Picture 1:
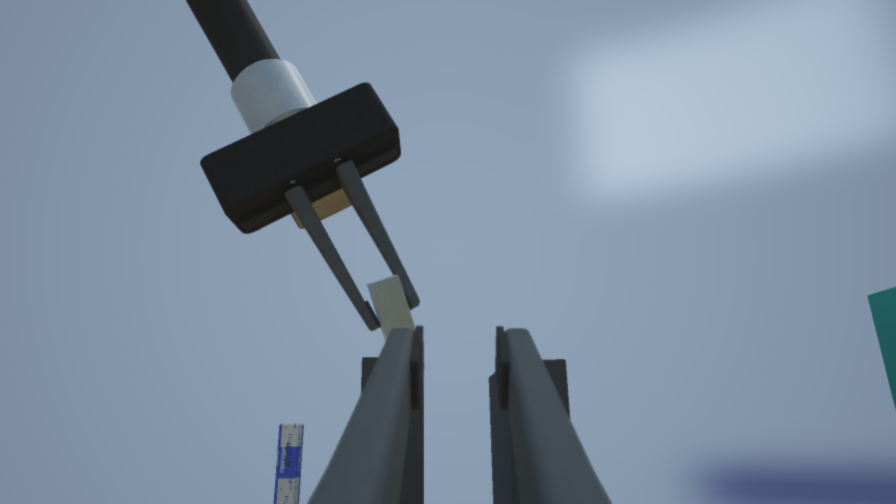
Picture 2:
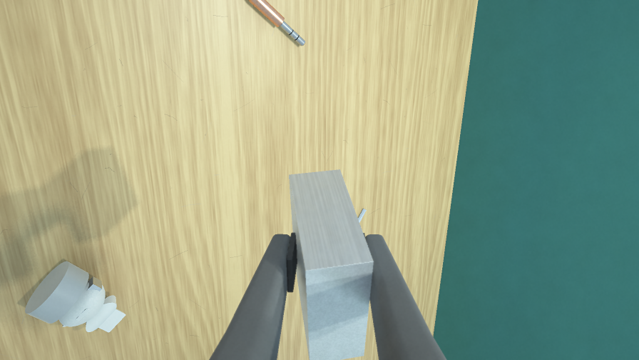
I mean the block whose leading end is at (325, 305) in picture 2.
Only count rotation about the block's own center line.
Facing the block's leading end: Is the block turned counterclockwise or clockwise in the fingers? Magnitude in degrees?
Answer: clockwise, 10°
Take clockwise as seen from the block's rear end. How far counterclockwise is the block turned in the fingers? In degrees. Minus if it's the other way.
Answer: +10
